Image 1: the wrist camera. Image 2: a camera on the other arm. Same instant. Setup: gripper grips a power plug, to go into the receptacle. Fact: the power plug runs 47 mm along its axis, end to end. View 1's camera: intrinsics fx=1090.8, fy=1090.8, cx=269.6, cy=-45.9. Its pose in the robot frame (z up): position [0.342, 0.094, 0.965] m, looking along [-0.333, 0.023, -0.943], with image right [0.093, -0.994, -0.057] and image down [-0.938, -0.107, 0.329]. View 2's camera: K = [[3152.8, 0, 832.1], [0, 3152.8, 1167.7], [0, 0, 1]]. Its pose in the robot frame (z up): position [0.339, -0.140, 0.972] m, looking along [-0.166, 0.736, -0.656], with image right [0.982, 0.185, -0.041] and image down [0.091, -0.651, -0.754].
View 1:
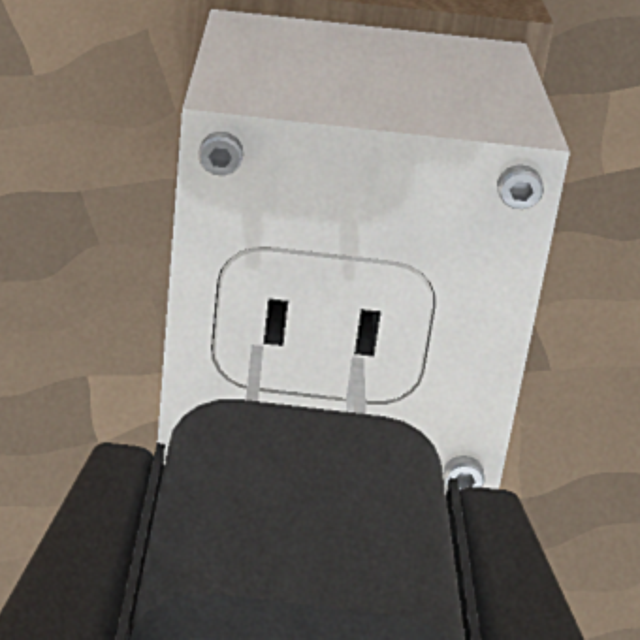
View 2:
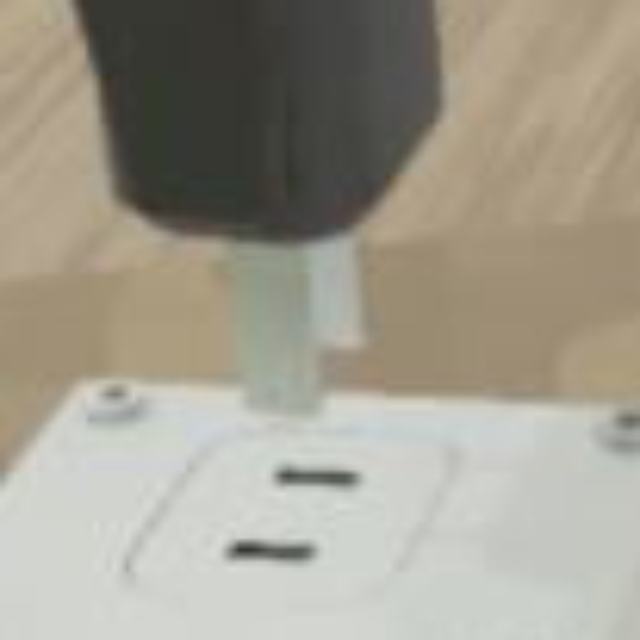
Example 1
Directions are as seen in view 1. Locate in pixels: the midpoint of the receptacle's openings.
(321, 327)
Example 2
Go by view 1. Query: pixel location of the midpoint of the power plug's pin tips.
(305, 370)
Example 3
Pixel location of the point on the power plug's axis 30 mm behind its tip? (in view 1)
(298, 563)
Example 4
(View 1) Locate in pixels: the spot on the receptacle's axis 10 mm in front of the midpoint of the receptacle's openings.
(320, 378)
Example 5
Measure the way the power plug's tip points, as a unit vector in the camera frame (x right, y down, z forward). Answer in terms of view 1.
[0.05, -0.28, 0.96]
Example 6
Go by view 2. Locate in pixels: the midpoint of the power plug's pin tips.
(307, 378)
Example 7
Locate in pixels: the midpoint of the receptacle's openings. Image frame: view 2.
(295, 513)
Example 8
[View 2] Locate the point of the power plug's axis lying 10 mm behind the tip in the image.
(295, 265)
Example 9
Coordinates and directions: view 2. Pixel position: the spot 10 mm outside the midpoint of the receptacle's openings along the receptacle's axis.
(276, 406)
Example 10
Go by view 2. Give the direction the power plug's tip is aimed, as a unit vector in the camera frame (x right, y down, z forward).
[-0.01, 0.75, 0.66]
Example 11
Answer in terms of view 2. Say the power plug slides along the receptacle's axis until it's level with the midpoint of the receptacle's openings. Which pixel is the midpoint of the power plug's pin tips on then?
(328, 502)
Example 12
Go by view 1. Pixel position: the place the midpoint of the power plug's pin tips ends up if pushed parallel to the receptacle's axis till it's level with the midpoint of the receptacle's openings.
(307, 312)
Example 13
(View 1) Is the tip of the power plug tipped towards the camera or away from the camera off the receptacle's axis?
Away
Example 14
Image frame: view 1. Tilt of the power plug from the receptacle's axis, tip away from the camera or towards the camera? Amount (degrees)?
Away, 3 degrees
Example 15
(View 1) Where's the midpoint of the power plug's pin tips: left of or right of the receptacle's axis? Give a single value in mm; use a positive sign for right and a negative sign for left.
-2.0
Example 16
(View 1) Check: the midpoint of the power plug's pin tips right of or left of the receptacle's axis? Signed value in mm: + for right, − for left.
-2.0
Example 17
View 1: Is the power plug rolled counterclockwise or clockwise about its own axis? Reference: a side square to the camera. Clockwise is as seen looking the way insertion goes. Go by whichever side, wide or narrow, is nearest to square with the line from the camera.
Clockwise
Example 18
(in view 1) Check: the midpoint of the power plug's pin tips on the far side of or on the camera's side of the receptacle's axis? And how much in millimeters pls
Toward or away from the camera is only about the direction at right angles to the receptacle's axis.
Camera's side, 2.4 mm
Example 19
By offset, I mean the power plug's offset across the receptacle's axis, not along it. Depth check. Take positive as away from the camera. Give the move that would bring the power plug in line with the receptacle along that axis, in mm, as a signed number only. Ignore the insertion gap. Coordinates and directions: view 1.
+2.4
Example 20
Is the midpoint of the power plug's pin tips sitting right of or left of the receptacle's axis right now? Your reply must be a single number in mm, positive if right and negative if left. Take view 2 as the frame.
+2.9
